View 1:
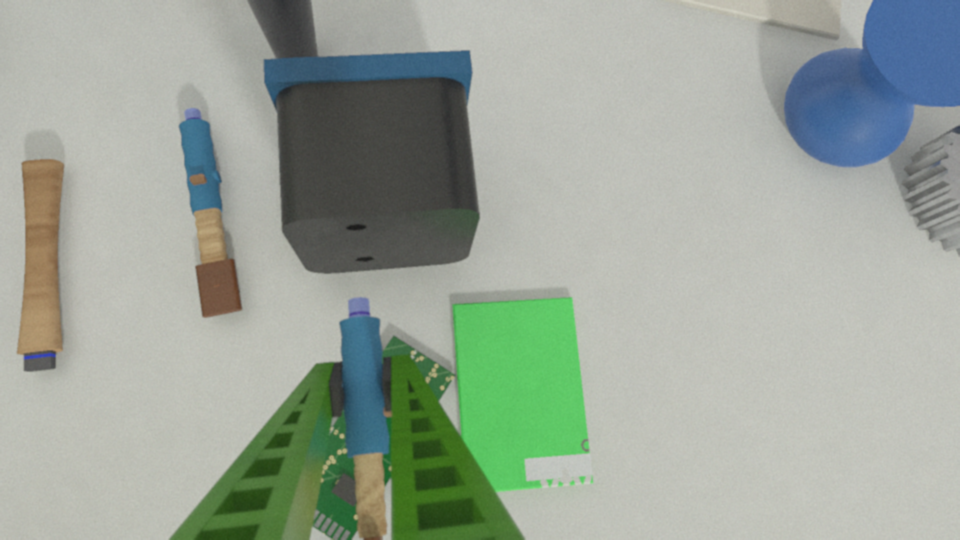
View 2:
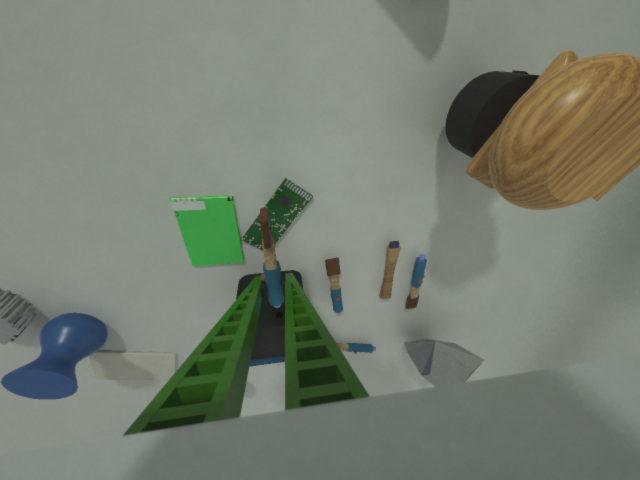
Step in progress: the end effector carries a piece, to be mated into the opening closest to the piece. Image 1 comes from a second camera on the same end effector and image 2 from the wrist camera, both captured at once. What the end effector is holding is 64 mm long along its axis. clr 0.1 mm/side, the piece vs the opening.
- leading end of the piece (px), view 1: (358, 300)
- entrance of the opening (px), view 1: (356, 227)
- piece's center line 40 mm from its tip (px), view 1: (370, 489)
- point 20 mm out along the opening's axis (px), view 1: (361, 309)
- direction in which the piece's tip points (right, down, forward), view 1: [-0.11, -0.95, 0.30]
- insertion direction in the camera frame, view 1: [-0.11, -0.97, 0.24]
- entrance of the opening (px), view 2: (279, 314)
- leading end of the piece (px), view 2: (277, 304)
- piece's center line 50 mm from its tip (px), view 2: (267, 238)
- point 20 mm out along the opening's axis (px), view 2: (276, 293)
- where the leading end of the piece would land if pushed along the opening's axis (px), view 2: (280, 325)
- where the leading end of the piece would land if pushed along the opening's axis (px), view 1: (352, 216)

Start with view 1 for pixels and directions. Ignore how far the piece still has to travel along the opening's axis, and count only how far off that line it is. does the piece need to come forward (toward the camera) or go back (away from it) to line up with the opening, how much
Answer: back, 7.9 mm

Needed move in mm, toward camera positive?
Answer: -7.9 mm

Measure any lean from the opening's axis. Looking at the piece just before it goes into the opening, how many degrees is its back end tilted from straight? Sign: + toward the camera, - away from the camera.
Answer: +4°

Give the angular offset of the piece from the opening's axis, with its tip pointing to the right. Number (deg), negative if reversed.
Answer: 0
